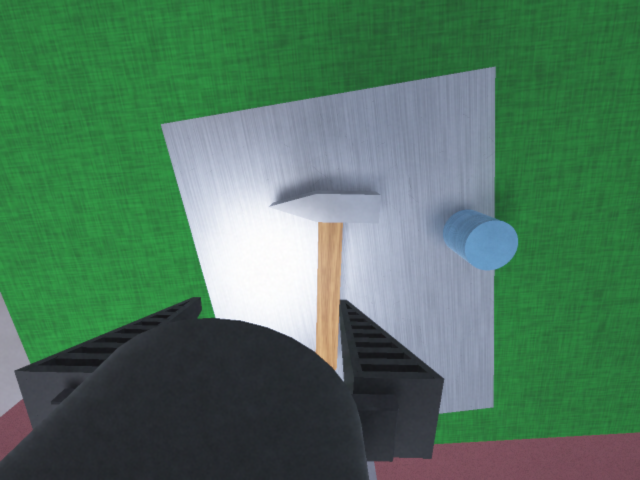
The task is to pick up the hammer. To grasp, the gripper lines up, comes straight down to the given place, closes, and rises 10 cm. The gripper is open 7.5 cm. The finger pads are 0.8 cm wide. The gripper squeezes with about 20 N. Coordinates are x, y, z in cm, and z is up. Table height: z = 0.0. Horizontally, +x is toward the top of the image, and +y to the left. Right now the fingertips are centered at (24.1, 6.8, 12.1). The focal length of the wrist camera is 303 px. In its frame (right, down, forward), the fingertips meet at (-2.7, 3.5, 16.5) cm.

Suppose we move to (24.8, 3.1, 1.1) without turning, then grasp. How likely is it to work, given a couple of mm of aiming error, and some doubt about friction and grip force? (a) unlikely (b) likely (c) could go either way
b
